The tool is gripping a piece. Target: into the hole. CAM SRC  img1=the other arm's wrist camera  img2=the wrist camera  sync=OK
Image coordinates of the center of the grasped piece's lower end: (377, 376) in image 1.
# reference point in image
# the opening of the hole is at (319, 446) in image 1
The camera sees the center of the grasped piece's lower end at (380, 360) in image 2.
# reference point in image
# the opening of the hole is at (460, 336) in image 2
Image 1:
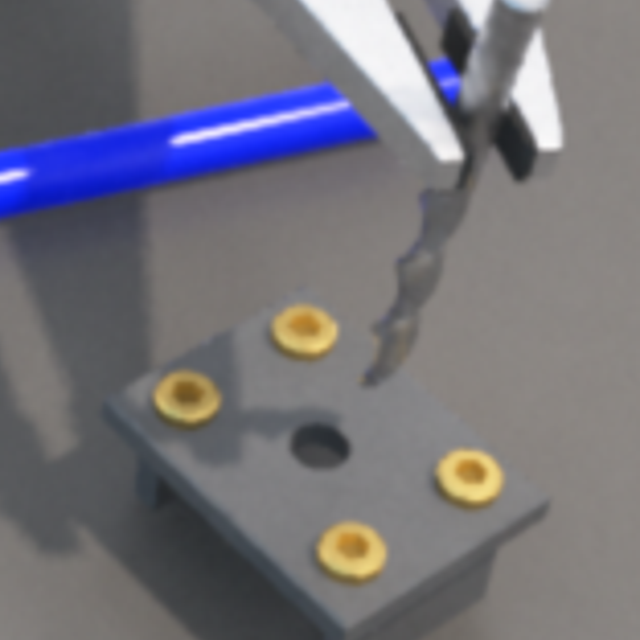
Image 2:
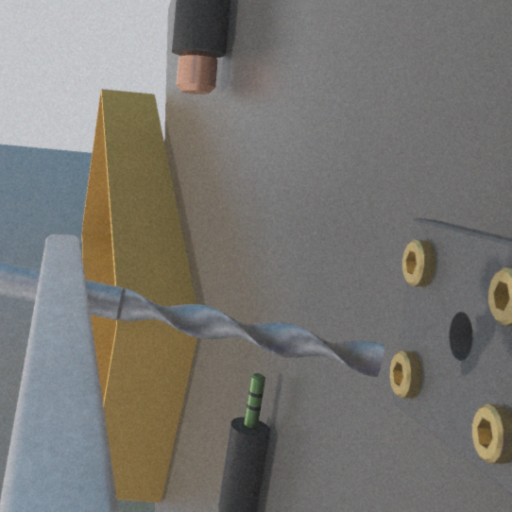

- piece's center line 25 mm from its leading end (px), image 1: (435, 224)
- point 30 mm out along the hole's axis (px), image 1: (361, 213)
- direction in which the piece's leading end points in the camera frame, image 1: [-0.13, 0.54, 0.83]
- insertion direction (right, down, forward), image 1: [-0.08, 0.71, 0.70]
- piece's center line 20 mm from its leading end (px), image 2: (214, 324)
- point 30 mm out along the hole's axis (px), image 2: (209, 314)
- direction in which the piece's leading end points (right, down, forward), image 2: [0.97, 0.19, -0.15]
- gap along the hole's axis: 8.5 mm
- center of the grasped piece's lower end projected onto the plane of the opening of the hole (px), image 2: (449, 366)
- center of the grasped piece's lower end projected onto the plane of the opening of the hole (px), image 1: (365, 438)
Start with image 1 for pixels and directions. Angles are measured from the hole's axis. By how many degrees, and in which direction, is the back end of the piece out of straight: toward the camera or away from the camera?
11°, toward the camera
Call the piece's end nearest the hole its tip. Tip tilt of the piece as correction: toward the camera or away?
As correction, the tip should be tilted 11° toward the camera.
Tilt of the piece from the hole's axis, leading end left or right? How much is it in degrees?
5° left
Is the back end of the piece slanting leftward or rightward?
It slants rightward.
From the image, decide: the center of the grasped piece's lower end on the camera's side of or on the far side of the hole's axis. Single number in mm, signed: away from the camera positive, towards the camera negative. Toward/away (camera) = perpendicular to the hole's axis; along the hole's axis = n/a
2.1
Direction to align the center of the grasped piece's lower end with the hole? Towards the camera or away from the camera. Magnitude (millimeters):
2.1 mm towards
